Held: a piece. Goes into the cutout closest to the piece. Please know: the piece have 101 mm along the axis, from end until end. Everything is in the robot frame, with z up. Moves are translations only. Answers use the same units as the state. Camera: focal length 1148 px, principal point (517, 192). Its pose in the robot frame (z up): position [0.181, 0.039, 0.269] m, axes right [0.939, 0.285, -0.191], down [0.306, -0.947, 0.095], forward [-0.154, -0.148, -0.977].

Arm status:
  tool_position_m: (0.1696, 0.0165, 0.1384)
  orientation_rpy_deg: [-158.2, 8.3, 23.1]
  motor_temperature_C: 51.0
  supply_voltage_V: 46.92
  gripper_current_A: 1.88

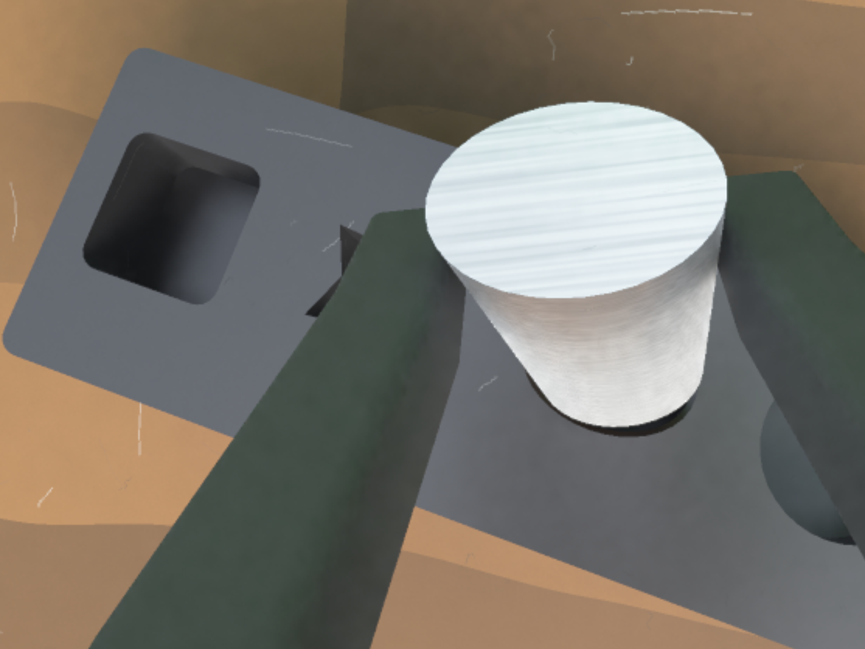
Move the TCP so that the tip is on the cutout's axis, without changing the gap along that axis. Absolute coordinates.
(0.1673, 0.0168, 0.1383)

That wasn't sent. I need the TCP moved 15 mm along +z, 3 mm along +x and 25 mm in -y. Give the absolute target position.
(0.1726, -0.0085, 0.1534)
